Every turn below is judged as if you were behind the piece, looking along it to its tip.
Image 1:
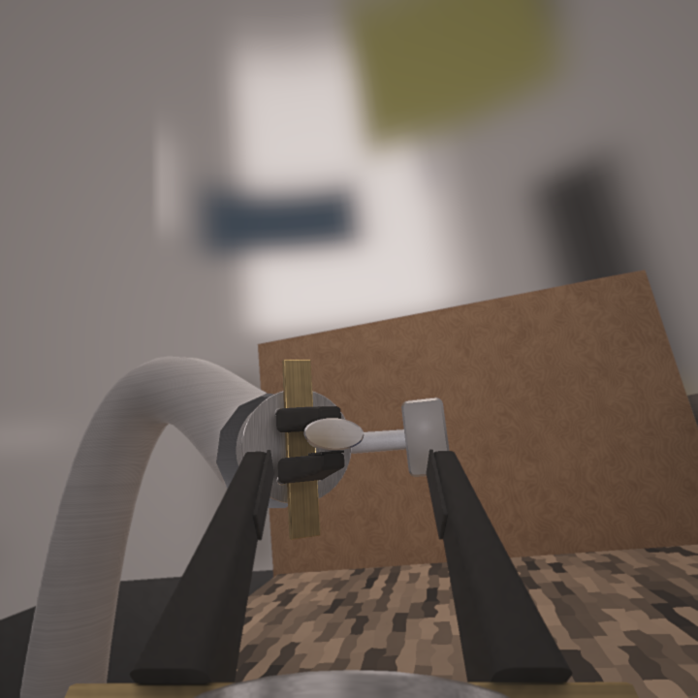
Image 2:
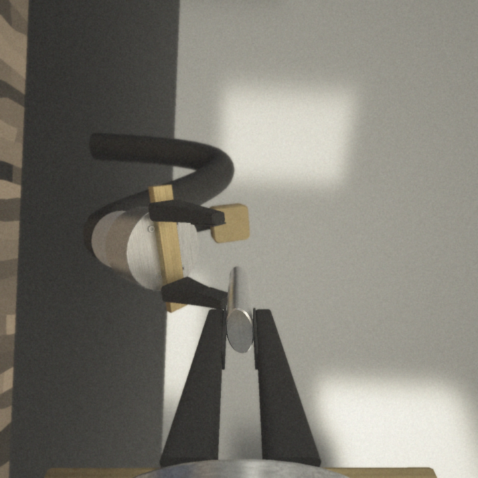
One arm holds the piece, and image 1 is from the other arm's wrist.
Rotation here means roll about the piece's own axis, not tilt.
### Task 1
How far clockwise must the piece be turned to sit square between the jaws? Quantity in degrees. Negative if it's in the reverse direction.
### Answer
+7

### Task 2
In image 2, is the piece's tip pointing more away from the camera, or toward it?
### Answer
away
